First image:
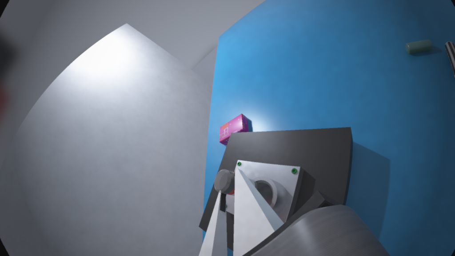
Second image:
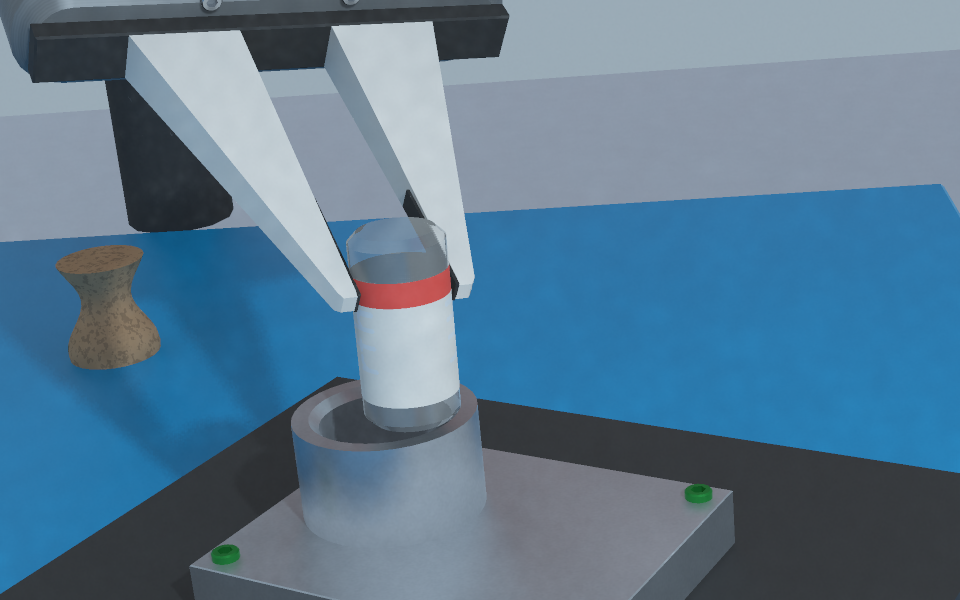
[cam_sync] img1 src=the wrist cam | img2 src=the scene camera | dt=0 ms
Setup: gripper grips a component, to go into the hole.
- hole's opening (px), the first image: (258, 196)
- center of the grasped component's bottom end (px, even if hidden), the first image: (250, 189)
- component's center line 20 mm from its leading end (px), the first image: (237, 185)
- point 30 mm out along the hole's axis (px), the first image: (238, 190)
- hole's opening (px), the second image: (384, 411)
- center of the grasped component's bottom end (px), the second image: (413, 416)
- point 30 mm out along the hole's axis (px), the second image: (368, 280)
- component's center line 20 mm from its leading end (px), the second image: (404, 327)
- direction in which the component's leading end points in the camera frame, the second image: [0.08, 0.94, 0.33]
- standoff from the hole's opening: 2 mm
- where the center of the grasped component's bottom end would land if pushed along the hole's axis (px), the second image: (414, 426)
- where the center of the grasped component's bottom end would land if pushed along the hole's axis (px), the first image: (251, 189)
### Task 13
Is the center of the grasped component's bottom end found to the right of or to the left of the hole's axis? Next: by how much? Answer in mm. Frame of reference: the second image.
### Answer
6 mm right
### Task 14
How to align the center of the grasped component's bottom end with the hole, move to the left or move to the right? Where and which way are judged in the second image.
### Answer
left
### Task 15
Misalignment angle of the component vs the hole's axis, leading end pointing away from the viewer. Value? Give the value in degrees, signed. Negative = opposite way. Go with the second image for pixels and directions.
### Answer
-1
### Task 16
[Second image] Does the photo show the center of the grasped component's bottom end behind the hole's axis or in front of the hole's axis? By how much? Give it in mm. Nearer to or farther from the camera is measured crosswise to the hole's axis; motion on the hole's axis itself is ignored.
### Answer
10 mm in front
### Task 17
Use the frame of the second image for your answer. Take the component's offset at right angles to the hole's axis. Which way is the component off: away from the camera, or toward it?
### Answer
toward
